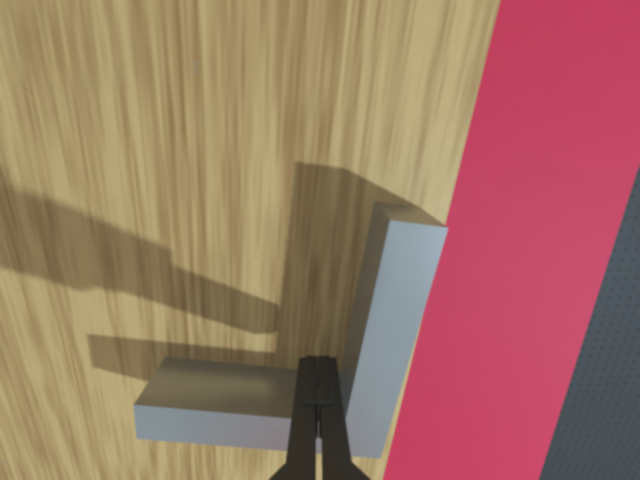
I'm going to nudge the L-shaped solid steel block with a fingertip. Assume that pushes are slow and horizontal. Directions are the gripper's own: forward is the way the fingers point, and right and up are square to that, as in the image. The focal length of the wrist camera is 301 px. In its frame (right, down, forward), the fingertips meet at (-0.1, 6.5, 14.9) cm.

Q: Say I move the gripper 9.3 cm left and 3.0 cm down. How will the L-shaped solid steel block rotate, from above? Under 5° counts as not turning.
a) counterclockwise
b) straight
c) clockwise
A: a

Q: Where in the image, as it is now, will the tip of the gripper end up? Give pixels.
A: (141, 418)

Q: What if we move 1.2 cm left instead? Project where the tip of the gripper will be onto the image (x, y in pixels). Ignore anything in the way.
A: (292, 372)

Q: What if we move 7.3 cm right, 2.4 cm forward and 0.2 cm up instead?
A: (444, 335)
